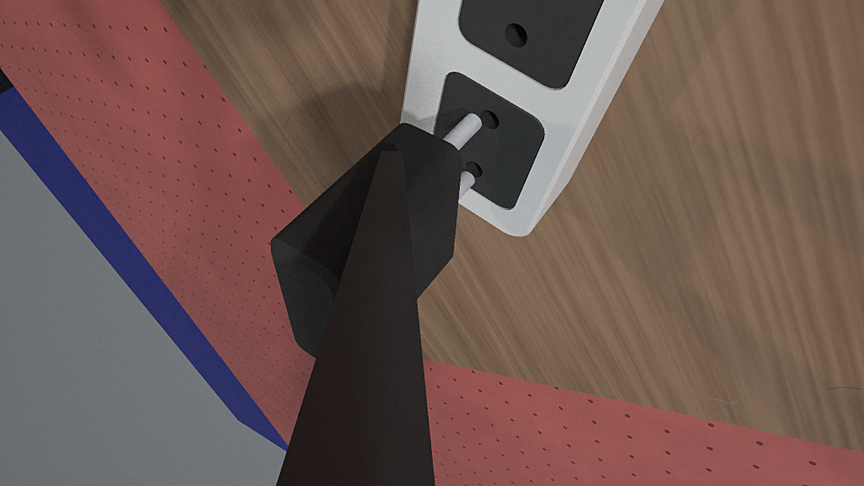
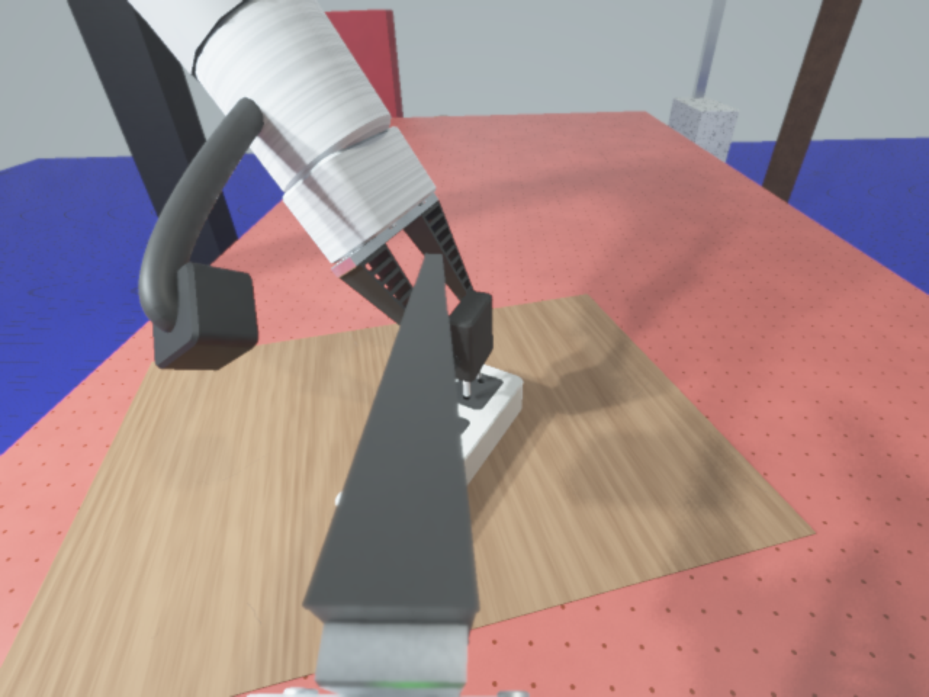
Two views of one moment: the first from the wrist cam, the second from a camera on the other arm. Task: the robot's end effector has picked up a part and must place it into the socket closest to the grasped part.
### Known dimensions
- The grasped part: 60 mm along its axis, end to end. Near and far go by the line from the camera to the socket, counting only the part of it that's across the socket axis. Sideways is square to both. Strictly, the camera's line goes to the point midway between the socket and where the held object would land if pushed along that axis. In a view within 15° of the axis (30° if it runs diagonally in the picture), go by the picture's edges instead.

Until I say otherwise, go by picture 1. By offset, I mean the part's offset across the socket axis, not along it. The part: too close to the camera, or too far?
Too close
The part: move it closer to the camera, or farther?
Farther
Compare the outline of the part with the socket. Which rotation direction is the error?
Counterclockwise
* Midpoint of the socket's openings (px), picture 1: (481, 145)
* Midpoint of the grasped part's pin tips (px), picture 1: (471, 149)
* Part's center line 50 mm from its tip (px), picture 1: (344, 283)
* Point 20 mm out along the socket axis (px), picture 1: (437, 192)
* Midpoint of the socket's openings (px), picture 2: (474, 388)
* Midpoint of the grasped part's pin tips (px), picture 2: (472, 385)
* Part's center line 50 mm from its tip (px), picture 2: (470, 321)
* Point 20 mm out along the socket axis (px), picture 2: (473, 365)
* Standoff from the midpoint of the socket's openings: 5.1 mm
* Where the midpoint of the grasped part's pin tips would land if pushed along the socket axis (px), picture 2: (472, 391)
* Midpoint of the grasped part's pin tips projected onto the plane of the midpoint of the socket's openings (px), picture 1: (482, 138)
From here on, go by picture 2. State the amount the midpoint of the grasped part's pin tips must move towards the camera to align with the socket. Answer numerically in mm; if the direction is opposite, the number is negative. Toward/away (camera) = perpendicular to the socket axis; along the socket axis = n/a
-2.3
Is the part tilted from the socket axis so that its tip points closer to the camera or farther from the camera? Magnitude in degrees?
Farther, 0.8 degrees
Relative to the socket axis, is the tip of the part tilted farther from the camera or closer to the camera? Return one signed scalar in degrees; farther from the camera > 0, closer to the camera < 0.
0.8
